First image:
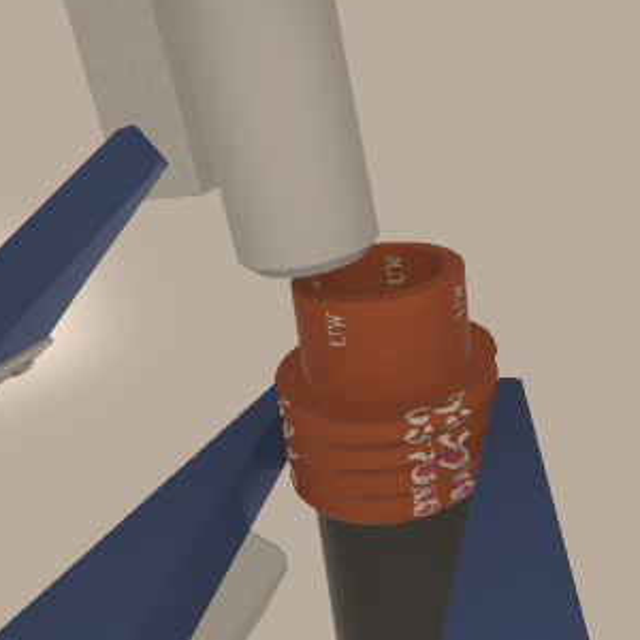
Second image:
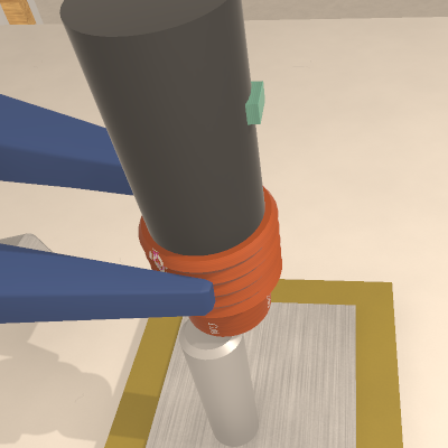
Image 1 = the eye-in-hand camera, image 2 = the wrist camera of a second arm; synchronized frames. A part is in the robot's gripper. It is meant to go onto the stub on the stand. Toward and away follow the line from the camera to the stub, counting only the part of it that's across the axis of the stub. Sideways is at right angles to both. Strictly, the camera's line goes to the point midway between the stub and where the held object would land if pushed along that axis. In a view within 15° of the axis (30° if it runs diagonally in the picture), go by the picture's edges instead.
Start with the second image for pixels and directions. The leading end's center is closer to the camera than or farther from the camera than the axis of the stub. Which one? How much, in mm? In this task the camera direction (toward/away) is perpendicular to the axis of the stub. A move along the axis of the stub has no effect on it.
4.8 mm farther
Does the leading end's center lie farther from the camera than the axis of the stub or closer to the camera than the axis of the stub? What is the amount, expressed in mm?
4.8 mm farther
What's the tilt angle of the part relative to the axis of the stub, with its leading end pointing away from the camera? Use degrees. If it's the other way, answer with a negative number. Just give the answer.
4
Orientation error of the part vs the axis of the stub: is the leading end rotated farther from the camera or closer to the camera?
Farther
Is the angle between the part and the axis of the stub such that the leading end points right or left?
Right
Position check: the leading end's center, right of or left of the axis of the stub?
Right
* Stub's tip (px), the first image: [313, 257]
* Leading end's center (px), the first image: [379, 269]
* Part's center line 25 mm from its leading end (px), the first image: [396, 418]
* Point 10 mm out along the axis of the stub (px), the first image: [327, 322]
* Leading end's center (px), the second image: [228, 302]
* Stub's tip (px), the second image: [209, 329]
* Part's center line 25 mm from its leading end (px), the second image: [212, 236]
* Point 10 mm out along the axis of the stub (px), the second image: [203, 305]
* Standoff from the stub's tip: 4.1 mm
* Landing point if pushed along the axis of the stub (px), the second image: [230, 311]
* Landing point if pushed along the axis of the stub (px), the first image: [374, 242]
